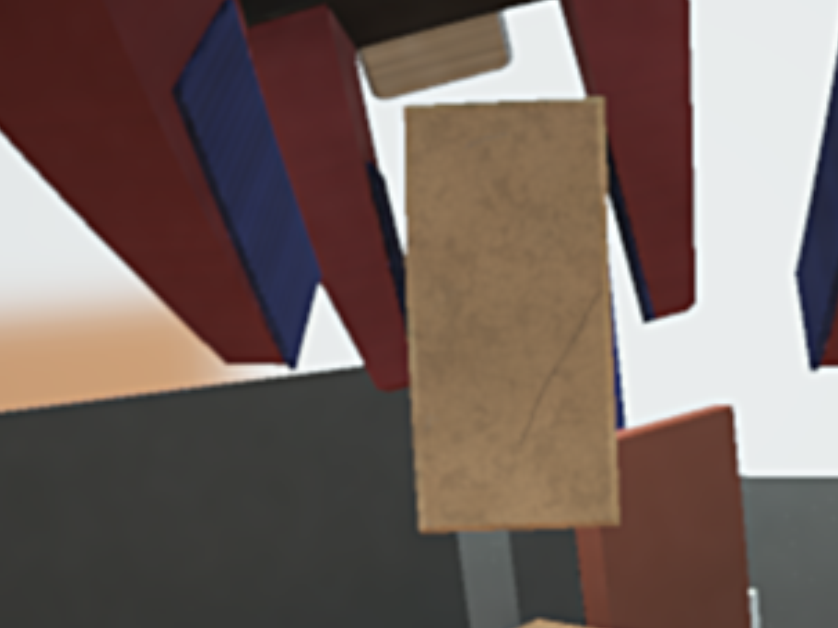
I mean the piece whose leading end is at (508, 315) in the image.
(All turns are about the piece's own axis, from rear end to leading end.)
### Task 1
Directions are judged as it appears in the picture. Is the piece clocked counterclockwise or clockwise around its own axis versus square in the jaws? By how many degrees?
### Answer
Clockwise, 13 deg

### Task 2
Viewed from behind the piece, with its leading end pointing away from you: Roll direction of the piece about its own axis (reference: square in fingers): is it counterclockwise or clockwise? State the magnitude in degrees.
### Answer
Counterclockwise, 13 deg

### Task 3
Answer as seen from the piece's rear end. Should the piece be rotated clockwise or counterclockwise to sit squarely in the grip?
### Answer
Clockwise

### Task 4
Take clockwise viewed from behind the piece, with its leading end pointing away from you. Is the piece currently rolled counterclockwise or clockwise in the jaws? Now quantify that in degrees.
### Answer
Counterclockwise, 13 deg
